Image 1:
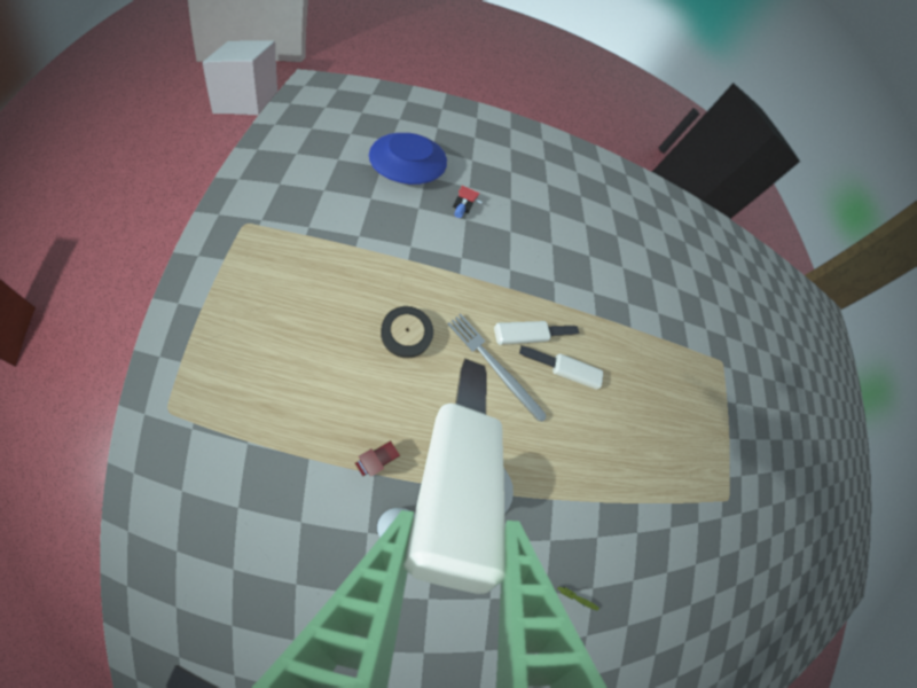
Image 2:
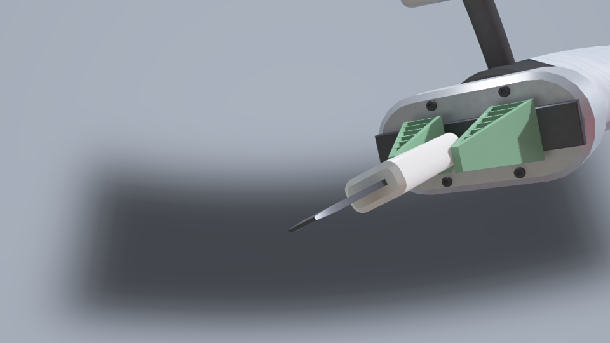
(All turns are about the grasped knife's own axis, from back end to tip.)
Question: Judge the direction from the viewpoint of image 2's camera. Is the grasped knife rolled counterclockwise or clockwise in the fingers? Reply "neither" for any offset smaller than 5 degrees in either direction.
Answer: counterclockwise

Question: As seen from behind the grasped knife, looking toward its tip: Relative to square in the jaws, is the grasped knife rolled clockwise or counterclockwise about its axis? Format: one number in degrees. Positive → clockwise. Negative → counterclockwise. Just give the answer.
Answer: 18

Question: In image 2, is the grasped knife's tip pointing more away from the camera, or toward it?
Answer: toward

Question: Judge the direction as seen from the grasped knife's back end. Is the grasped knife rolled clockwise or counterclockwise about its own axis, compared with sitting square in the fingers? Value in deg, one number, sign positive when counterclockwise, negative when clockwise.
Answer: -18
